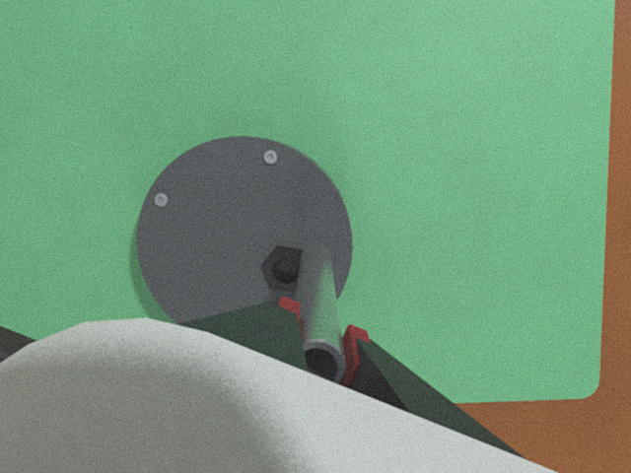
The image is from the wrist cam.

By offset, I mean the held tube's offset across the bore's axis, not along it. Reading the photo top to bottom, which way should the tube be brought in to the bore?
Toward the bottom
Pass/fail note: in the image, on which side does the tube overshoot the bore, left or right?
Right
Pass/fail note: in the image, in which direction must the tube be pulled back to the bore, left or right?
Left
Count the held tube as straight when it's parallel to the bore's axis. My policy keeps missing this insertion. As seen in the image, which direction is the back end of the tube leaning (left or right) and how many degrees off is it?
Right, 2 degrees
